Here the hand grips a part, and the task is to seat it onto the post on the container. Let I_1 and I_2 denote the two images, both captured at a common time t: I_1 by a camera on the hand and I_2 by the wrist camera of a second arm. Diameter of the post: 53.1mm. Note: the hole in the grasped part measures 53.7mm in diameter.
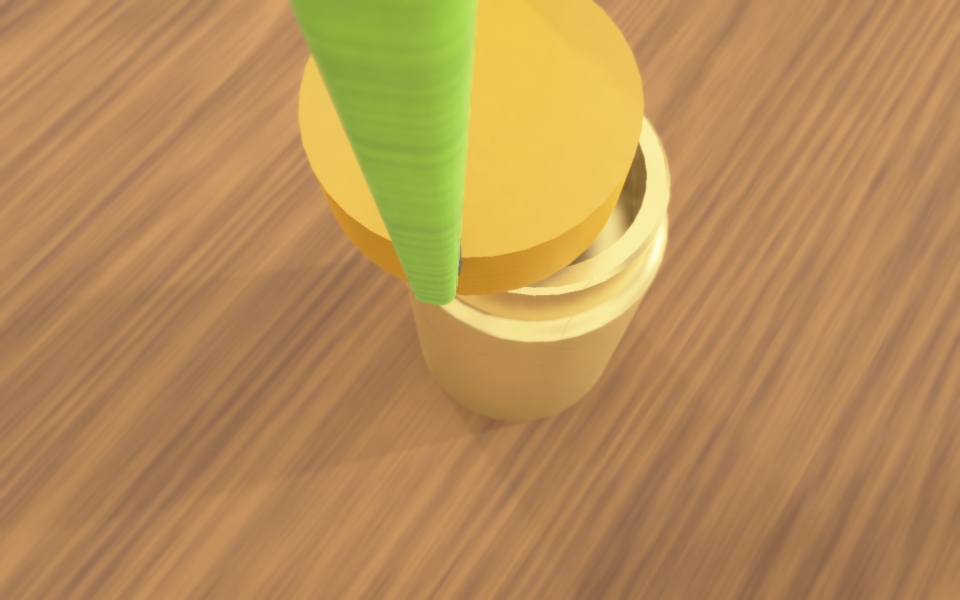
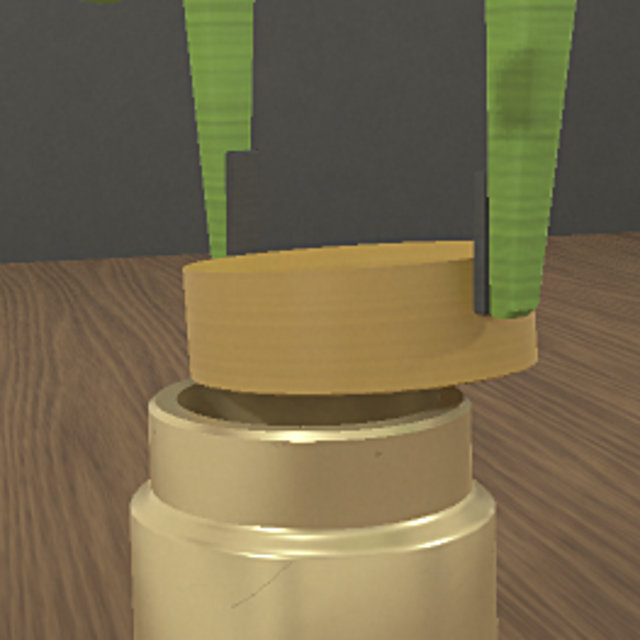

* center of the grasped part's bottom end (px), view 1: (473, 153)
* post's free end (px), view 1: (536, 169)
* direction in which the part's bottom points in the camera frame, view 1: [0.01, 0.31, 0.95]
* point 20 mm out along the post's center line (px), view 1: (545, 106)
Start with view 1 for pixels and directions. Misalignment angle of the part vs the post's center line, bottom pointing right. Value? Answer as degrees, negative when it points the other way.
0
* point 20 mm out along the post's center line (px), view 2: (303, 275)
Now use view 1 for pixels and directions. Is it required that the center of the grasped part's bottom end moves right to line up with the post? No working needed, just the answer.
yes
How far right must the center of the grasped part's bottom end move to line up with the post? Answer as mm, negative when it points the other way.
12.6
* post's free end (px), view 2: (307, 395)
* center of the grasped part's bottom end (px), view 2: (361, 366)
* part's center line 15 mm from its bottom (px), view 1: (471, 110)
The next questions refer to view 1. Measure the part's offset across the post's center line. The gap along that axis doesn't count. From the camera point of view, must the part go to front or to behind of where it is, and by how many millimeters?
To front, 0.9 mm
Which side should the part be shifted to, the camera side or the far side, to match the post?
The camera side, 0.9 mm.
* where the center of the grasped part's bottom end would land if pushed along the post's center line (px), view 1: (473, 162)
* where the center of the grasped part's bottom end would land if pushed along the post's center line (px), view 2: (361, 383)
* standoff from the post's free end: 3.1 mm
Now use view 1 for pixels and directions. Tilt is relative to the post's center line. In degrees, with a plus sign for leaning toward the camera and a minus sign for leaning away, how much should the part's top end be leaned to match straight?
-4°
